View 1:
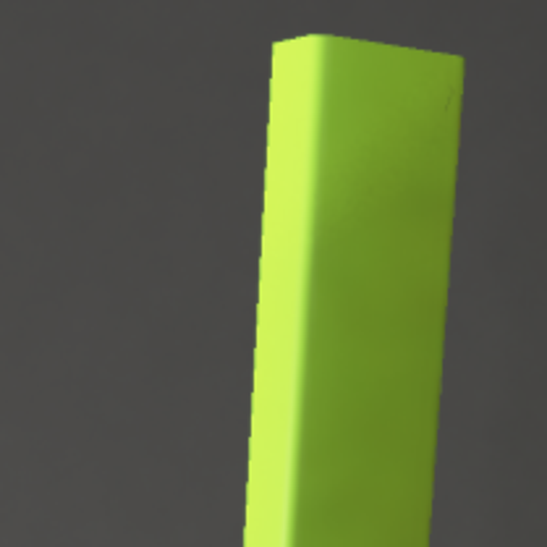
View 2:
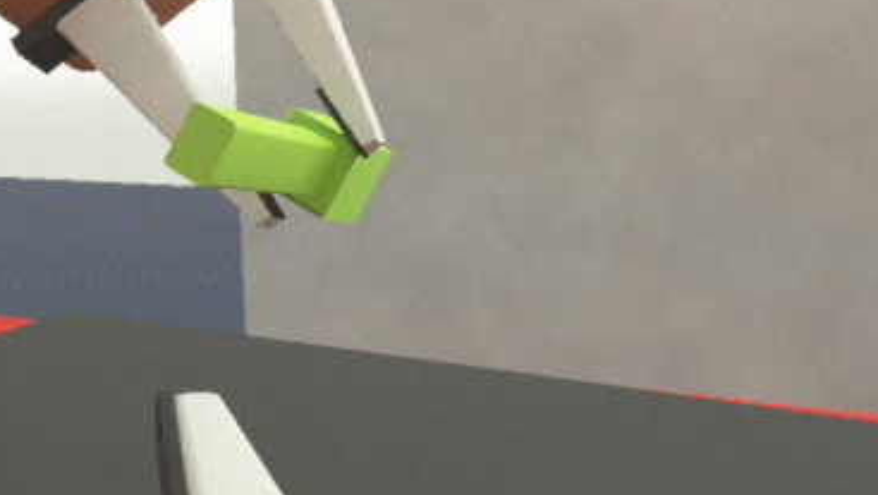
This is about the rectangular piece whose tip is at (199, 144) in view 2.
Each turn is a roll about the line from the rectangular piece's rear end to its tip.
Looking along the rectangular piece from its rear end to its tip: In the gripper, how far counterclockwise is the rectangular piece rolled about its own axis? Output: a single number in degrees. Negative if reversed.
-24

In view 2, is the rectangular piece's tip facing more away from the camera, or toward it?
toward

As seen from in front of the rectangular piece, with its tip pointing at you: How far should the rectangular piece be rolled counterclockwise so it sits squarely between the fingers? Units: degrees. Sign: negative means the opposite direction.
-24
